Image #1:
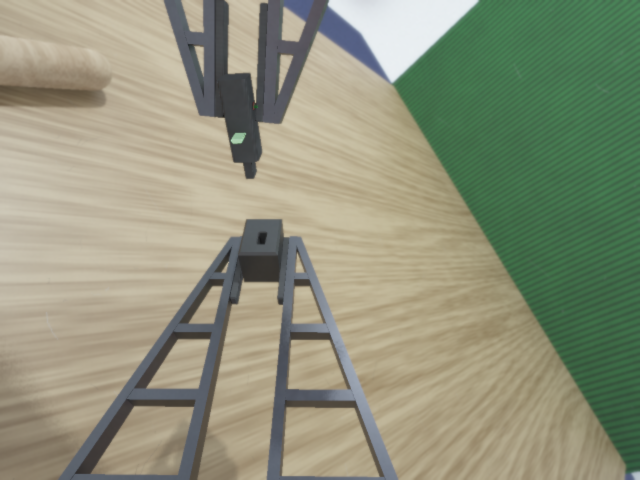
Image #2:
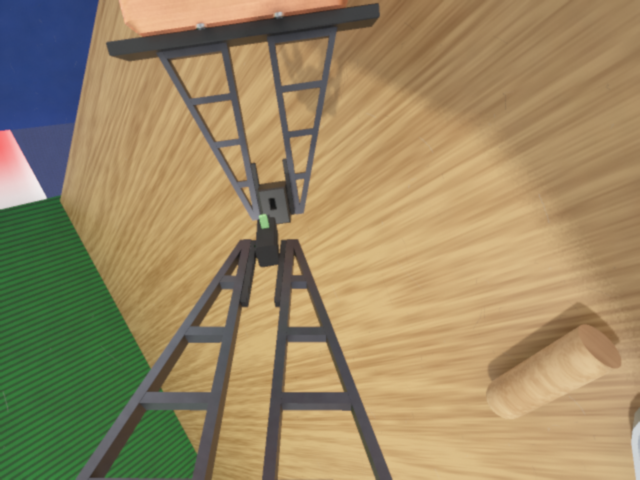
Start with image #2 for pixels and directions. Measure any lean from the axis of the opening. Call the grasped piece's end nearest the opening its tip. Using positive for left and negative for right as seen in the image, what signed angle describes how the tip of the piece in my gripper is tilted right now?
7°

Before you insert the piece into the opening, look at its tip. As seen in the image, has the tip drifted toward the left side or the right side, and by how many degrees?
The left side, 7 degrees

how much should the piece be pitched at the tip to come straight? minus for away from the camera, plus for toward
-8°
